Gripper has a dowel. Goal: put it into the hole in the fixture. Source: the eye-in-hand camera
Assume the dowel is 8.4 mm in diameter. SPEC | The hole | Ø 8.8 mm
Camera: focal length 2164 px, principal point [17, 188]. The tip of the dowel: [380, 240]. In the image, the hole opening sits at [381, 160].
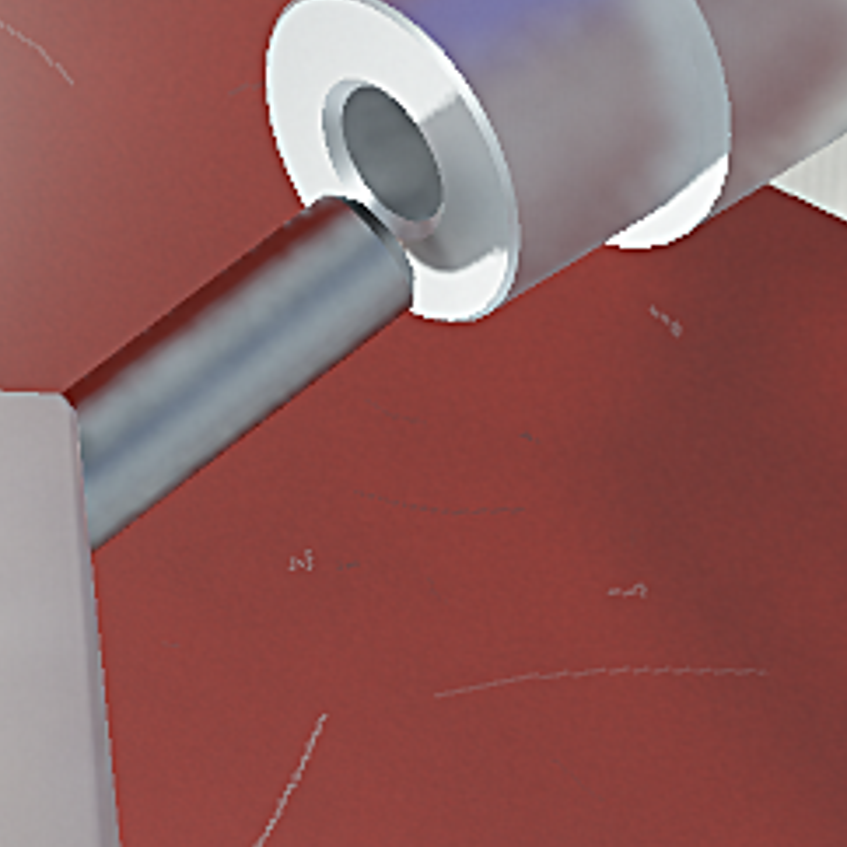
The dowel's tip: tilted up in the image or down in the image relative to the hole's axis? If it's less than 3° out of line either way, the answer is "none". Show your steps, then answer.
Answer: Tip at [380, 240]
20 mm back along its center line: [110, 446]
If it were straight, that would be at [107, 396]
The difference has a component of 48.3 px down in the image
At about 17.87 px/mm, that's 48.3 / 17.87 = 2.7 mm
Its back end leans asin(2.7 / 20) = 8° that way, so its tip points up in the image
=> up
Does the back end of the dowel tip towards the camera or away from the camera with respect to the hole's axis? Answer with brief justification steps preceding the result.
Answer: If it were straight, the dowel would be seen about 59° from end-on
It's seen about 76° from end-on
Its back end leans 76 - 59 = 17° away from the camera, so its tip points towards the camera
=> away
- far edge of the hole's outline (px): [347, 180]
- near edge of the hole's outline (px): [416, 138]
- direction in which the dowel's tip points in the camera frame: [0.80, -0.59, 0.13]
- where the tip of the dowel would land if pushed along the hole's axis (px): [410, 223]
